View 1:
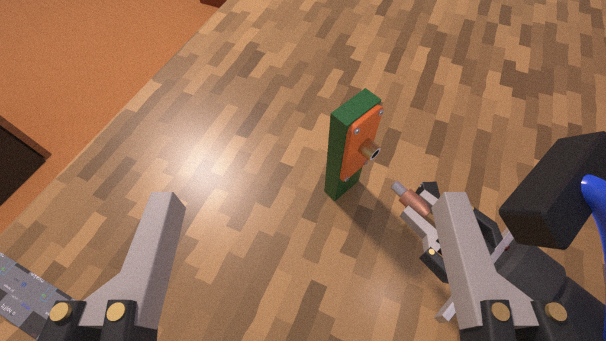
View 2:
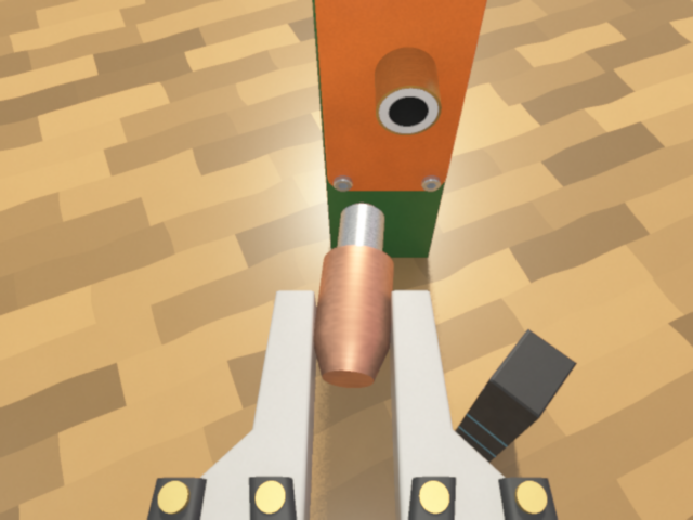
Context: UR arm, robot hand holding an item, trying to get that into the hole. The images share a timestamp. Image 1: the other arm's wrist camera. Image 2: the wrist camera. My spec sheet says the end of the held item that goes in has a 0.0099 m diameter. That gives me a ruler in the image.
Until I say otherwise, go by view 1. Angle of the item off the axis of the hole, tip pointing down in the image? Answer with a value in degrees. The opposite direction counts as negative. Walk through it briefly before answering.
Tip at (393, 183)
30 mm back along its center line: (418, 207)
If it were straight, that would be at (420, 206)
The difference has a component of 2.3 px down in the image
At about 1.15 px/mm, that's 2.3 / 1.15 = 2.0 mm
Its tail end leans asin(2.0 / 30) = 4° that way, so its tip points up in the image
Final answer: -4
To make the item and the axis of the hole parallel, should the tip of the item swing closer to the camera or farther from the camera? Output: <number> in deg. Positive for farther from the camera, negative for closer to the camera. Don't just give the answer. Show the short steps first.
If it were straight, the item would be seen about 81° from end-on
It's seen about 78° from end-on
Its tail end leans 81 - 78 = 3° closer to the camera, so its tip points farther from the camera
Final answer: -3
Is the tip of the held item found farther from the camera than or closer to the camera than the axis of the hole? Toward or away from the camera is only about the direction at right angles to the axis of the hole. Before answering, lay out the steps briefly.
View 1: tip at (393, 183), hole at (375, 154)
View 2: tip at (363, 212), hole at (408, 111)
Let g be the gap along the axis, d the offset away from view 1's camera, and s the offset downward in view 1
s ≈ 10.2 mm
In view 1 it looks 30.3 mm out along the axis: 0.97 g + 0.26 d = 30.3
In view 2 it looks 21.1 mm out along the axis: 0.68 g + 0.67 d + 0.28 s = 21.1
Solving: g = 32.9 mm, d = -6.1 mm
Final answer: closer
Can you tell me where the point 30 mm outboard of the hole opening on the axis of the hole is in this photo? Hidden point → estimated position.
(399, 174)
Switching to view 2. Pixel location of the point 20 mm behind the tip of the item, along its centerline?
(356, 289)
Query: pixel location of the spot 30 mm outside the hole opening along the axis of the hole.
(415, 202)
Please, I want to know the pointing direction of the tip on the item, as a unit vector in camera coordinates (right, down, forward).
[0.08, -0.85, 0.53]
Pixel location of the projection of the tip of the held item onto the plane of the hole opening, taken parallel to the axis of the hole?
(362, 110)
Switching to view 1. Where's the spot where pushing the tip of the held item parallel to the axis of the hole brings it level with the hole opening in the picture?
(366, 161)
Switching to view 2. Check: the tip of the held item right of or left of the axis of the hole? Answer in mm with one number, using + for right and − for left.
-12.1
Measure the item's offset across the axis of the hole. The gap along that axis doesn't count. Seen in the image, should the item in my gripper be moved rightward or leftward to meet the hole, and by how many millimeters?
Rightward, 12.1 mm
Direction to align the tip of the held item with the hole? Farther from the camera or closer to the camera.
farther
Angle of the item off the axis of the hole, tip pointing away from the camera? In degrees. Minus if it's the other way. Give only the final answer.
1
